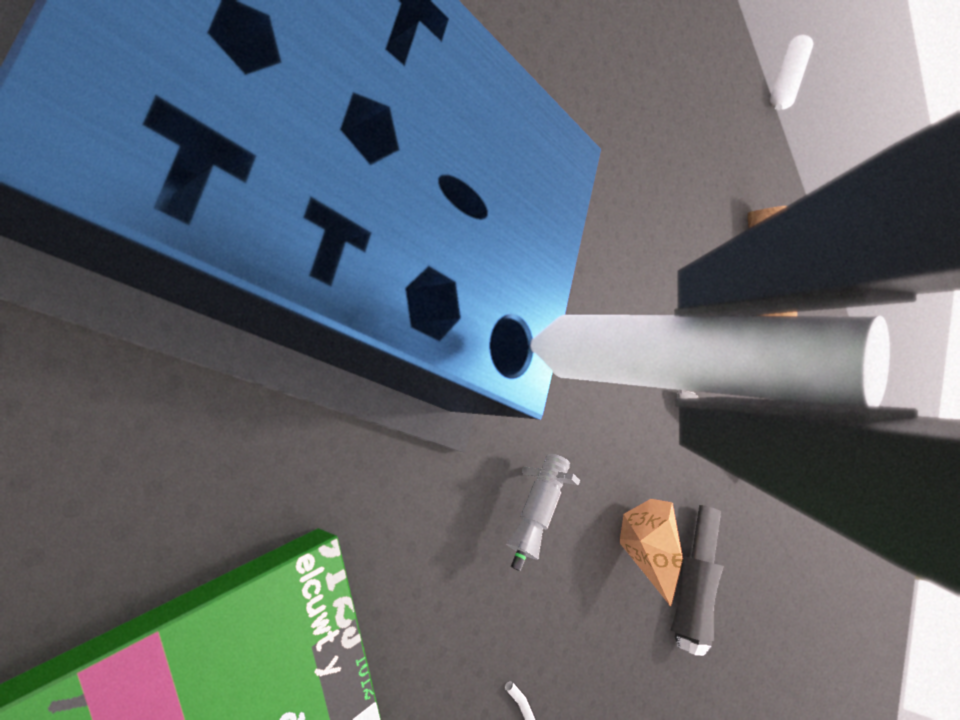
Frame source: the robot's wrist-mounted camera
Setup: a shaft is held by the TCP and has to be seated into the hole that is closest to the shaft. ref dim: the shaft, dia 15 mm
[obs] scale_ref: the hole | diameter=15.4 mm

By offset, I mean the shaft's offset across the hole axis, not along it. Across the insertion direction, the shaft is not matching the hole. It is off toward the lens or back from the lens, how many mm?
Toward the lens, 2.3 mm.
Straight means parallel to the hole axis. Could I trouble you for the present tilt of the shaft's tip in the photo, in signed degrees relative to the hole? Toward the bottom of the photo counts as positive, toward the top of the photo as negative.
-4°
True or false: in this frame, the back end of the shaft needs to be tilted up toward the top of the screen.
True
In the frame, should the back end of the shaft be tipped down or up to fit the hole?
up
